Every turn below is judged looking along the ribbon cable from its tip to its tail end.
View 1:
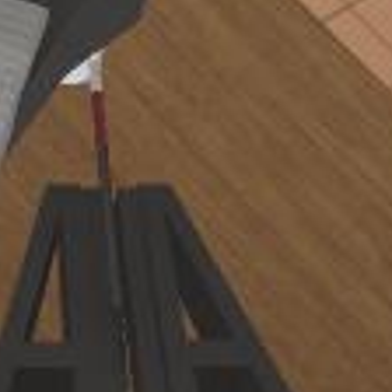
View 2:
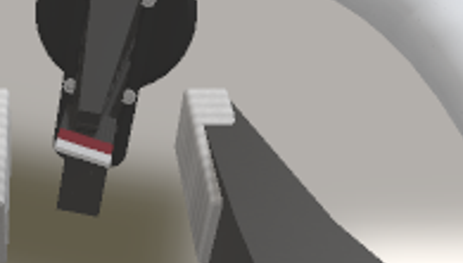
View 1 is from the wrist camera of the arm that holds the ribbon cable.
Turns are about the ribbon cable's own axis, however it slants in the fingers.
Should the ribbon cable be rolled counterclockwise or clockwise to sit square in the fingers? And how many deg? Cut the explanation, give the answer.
8° counterclockwise
